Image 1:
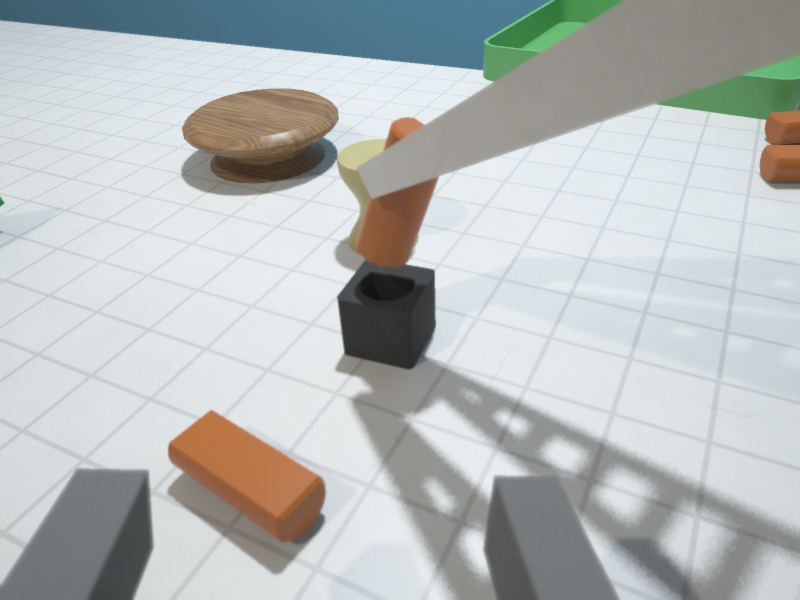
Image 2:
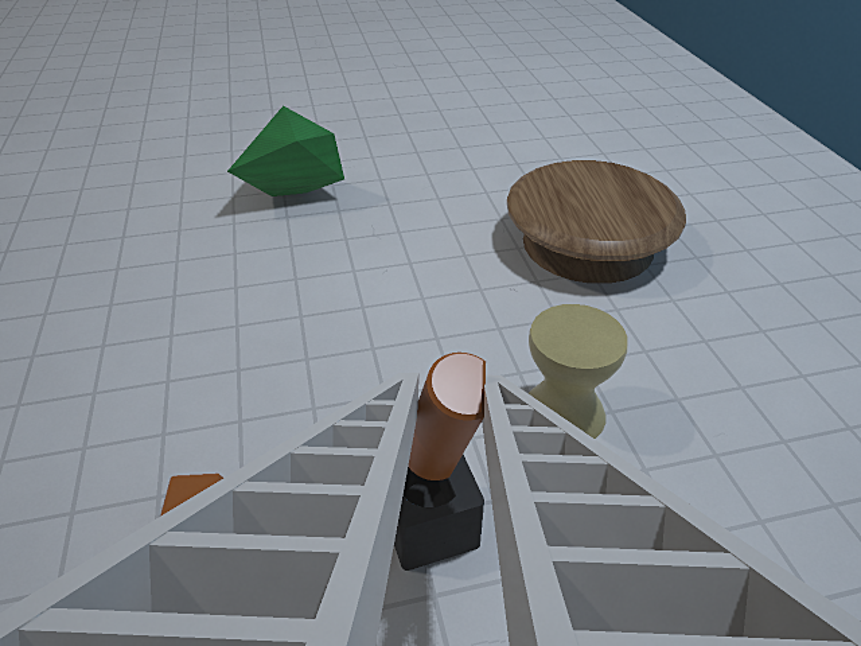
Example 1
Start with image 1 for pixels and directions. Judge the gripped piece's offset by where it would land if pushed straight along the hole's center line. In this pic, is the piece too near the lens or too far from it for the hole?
Too far

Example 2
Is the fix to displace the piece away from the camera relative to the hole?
No

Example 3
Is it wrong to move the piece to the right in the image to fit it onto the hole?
No

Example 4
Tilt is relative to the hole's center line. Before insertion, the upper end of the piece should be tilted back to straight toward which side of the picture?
Left

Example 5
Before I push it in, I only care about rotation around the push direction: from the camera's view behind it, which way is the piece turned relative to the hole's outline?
Clockwise

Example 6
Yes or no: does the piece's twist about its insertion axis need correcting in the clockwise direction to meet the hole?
No

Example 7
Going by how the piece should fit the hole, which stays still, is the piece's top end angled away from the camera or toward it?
The top end is angled 3.8 degrees toward the camera.

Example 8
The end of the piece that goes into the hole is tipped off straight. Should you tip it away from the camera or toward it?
toward
